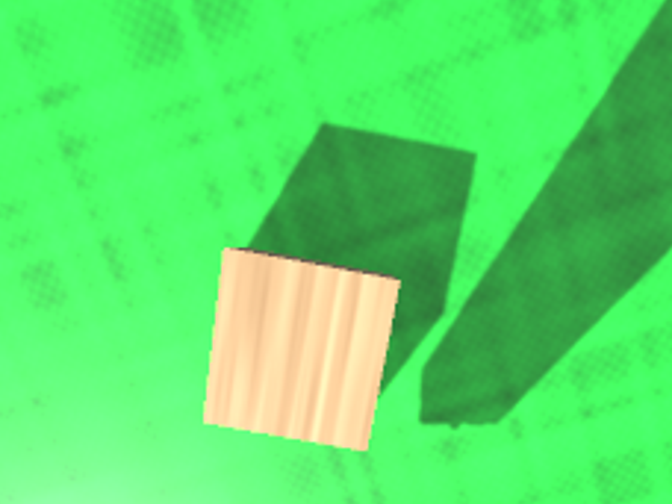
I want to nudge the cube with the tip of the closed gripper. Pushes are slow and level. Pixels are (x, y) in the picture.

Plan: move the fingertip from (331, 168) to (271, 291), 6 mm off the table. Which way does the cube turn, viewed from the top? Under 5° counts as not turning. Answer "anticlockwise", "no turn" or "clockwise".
anticlockwise
